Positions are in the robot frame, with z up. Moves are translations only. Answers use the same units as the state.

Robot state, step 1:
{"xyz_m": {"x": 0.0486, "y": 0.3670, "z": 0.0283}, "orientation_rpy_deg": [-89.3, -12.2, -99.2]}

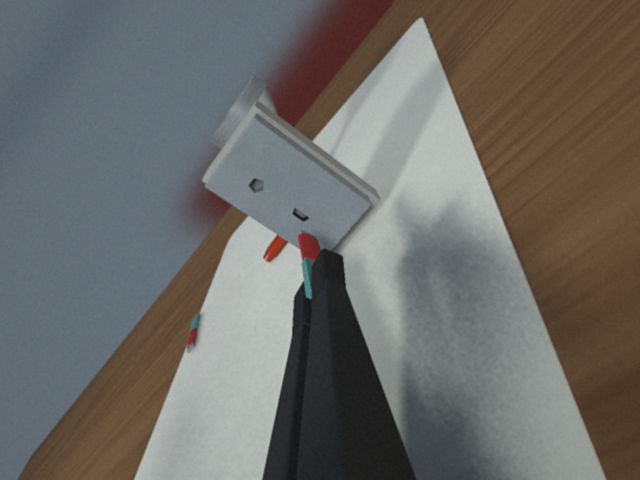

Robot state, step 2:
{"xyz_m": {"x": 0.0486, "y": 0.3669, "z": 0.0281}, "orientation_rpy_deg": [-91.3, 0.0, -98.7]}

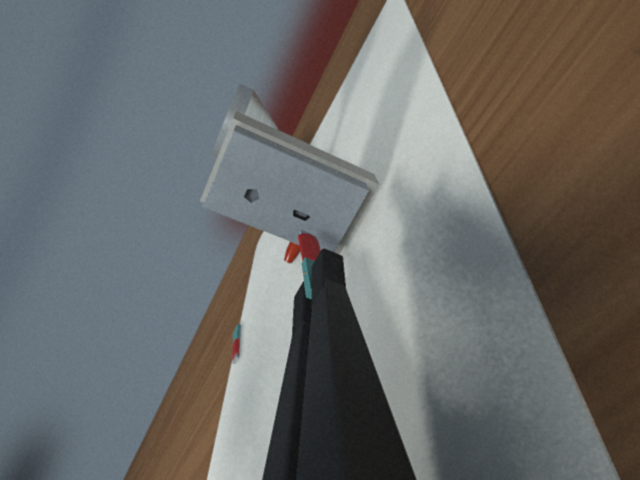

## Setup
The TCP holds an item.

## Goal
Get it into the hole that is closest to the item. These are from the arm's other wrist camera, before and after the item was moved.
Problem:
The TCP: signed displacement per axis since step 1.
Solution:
{"x": 0.0000, "y": -0.0001, "z": -0.0002}
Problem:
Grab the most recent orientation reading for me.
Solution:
[-91.3, 0.0, -98.7]
